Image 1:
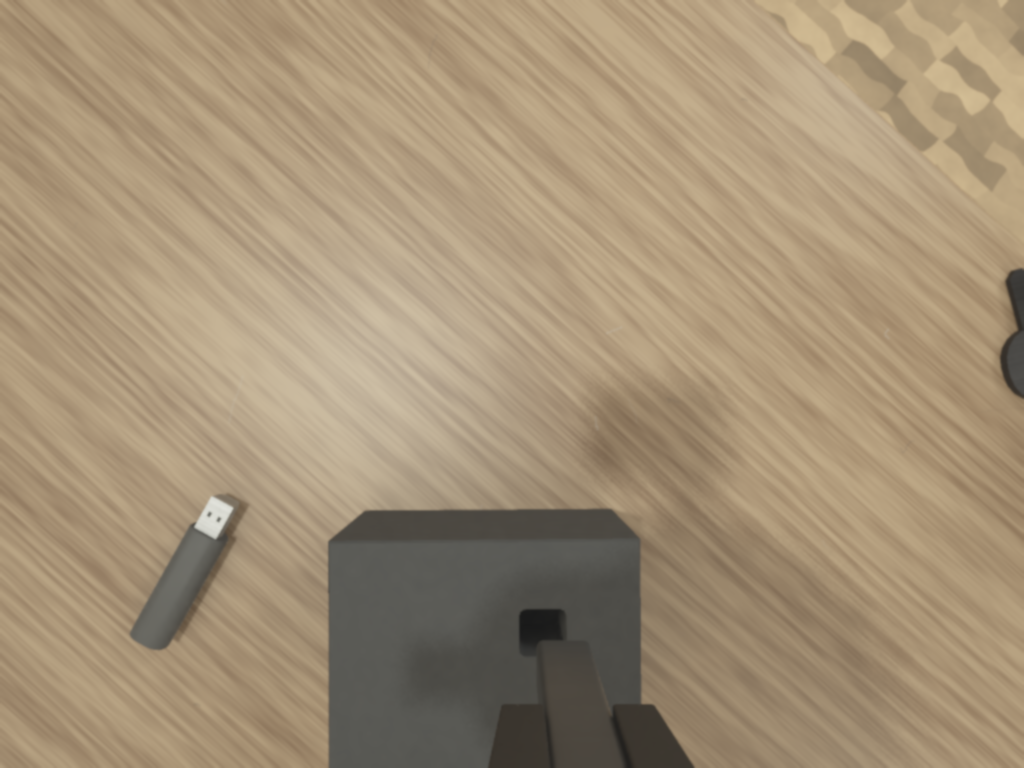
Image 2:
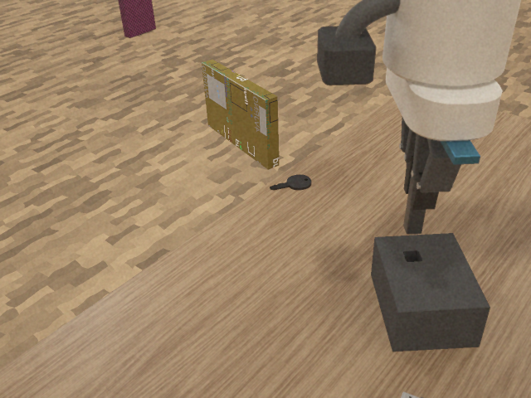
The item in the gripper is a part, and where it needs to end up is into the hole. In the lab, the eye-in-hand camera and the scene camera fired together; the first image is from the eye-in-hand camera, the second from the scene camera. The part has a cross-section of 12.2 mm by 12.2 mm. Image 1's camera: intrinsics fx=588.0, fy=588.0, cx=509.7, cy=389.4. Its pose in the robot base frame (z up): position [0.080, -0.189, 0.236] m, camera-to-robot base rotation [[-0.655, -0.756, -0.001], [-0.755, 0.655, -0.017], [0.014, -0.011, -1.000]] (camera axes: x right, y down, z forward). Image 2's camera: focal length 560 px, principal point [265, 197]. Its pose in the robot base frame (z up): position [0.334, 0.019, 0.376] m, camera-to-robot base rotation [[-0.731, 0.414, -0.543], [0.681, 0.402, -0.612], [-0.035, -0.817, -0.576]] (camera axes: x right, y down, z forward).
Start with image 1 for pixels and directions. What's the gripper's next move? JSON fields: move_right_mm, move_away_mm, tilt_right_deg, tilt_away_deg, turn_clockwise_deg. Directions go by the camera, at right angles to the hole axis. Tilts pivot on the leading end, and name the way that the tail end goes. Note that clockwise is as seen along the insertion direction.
{"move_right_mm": -3.4, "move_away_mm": 1.8, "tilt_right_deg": 1, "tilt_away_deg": 0, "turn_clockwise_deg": 0}
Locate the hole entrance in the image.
[542, 633]
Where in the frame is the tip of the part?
[563, 665]
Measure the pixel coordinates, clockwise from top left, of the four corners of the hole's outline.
[519, 609], [566, 609], [566, 656], [519, 657]
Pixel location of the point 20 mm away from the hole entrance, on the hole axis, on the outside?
[548, 667]
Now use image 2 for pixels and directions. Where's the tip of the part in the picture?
[412, 229]
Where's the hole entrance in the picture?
[412, 256]
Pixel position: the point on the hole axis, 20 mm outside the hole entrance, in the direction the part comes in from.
[415, 236]
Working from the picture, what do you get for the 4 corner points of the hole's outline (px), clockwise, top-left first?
[402, 251], [418, 250], [422, 261], [406, 262]
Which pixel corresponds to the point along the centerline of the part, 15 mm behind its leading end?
[414, 214]
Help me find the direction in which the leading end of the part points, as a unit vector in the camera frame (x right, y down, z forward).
[0.02, 0.81, 0.59]
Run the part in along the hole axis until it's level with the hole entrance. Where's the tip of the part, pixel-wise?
[408, 253]
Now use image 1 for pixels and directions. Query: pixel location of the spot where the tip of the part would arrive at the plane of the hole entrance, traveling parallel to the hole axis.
[553, 623]
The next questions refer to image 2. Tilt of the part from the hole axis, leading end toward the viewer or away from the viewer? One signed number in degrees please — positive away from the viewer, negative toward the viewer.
+1
